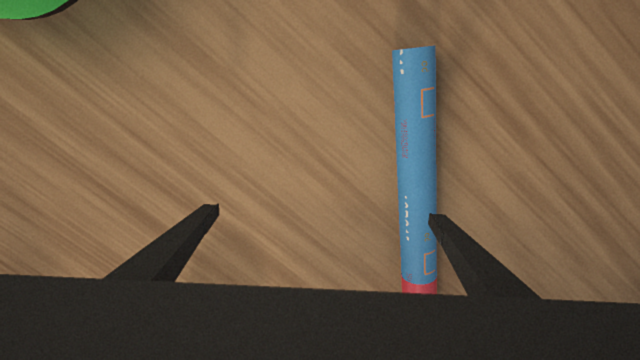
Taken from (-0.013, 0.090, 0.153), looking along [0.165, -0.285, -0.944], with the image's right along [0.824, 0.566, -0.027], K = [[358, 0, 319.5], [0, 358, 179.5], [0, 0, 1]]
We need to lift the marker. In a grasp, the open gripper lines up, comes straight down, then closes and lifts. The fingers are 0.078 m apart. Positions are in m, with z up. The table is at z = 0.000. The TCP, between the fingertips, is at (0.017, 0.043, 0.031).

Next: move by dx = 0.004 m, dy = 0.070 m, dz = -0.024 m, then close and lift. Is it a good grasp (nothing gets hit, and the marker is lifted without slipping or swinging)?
Yes
